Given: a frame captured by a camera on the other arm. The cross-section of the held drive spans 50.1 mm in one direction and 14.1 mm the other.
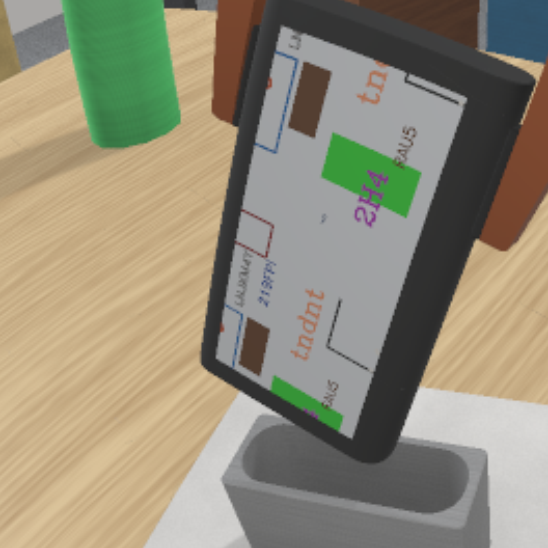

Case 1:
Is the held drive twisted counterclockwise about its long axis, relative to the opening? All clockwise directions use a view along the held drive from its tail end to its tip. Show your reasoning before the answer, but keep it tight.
Across its tip, its midline runs from [208, 348] to [390, 455]
Matched to the opening, that would run from [198, 357] to [397, 443]
So it's rolled about 10° clockwise
Answer: No
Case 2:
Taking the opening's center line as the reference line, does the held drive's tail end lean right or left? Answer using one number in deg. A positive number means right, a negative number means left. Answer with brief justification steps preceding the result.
Tip at [295, 399]
50 mm back along its center line: [347, 200]
If it were straight, that would be at [242, 203]
The difference has a component of 103.5 px right
At about 5.43 px/mm, that's 103.5 / 5.43 = 19.1 mm
Its tail end leans asin(19.1 / 50) = 22° that way, so its tip points left
Answer: +22
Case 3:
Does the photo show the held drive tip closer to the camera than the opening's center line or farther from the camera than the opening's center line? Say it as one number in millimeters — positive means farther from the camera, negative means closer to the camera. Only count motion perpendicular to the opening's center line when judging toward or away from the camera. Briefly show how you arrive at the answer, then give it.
Tip at [295, 399], opening at [351, 465]
Gap along the axis ≈ 16.4 mm
Pushed straight in, it lands at [309, 448]
Its miss has a component of 27.2 px farther from the camera
Scale that way ≈ 3.1 px/mm
Offset = 27.2 / 3.1 = 8.8 mm
Answer: +8.8
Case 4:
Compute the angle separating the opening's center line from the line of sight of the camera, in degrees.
42
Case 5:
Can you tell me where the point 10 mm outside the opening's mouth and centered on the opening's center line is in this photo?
[344, 436]
